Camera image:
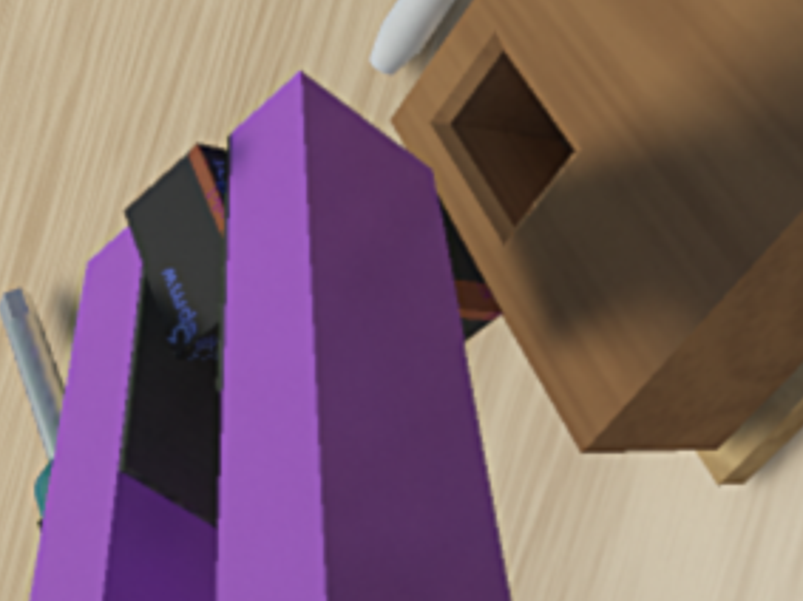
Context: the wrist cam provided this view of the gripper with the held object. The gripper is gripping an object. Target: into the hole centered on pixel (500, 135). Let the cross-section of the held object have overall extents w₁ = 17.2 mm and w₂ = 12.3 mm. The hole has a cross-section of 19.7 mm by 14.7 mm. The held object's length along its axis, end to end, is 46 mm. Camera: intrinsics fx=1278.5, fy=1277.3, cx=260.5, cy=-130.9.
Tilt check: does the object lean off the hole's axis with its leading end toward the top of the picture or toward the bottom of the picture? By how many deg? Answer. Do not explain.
3° down

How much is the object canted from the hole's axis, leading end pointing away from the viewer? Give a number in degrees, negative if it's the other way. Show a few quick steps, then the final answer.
If it were straight, the object would be seen about 48° from end-on
It's seen about 33° from end-on
Its tail end leans 48 - 33 = 15° toward the viewer, so its leading end points away from the viewer
So: 15

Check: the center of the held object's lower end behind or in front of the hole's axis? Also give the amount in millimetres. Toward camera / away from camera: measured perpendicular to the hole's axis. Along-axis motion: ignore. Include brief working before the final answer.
Leading end at x=435, y=279, hole at x=500, y=135
Gap along the axis ≈ 12.2 mm
Pushed straight in, it lands at x=504, y=284
Its miss has a component of 14.2 px toward the viewer
Scale that way ≈ 5.34 px/mm
Offset = 14.2 / 5.34 = 2.7 mm
So: 2.7 mm in front

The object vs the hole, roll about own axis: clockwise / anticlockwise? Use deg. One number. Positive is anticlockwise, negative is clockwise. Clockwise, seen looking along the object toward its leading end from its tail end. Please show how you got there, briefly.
Across its leading end, its midline runs from x=405, y=221 to x=467, y=341
Matched to the hole, that would run from x=400, y=225 to x=473, y=336
So it's rolled about 7° clockwise
So: -7
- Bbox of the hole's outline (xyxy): [440, 47, 566, 227]
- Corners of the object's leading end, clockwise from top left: x=372, y=247, x=439, y=193, x=504, y=313, x=431, y=368
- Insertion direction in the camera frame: [0.82, 0.22, 0.53]
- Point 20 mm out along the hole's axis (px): x=388, y=117
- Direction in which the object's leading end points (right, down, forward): [0.64, 0.30, 0.71]
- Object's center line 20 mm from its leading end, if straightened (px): x=309, y=270
